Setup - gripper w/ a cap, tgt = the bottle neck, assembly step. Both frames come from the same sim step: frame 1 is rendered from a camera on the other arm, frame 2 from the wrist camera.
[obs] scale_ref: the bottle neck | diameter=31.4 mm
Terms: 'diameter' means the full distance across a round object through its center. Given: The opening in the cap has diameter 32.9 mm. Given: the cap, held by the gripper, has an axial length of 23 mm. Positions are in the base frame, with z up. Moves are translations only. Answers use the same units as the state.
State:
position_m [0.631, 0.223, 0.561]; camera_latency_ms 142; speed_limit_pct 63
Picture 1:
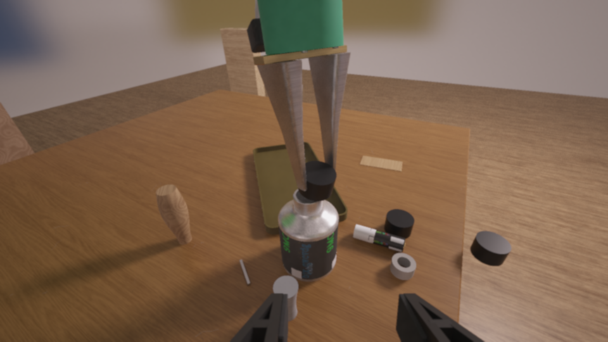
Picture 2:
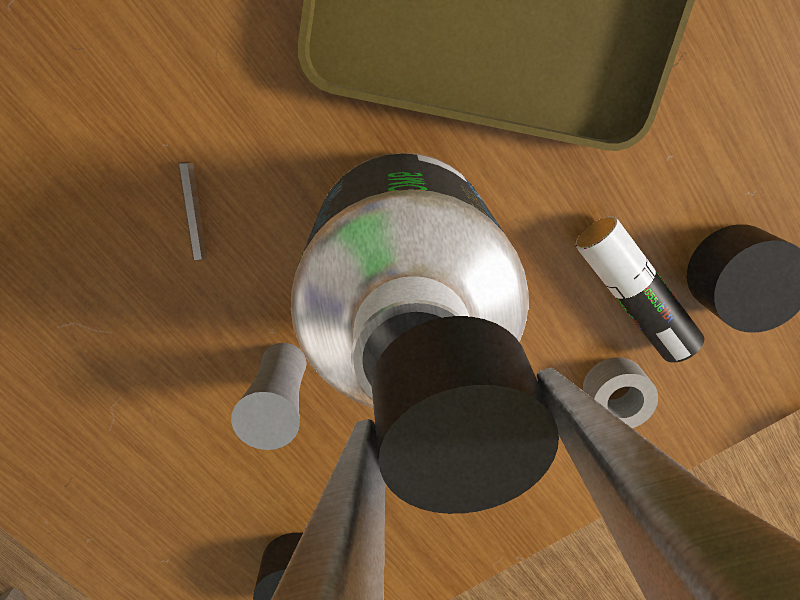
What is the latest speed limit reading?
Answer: 63%
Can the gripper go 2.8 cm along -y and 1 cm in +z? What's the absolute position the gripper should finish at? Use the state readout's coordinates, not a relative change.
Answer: [0.631, 0.195, 0.571]
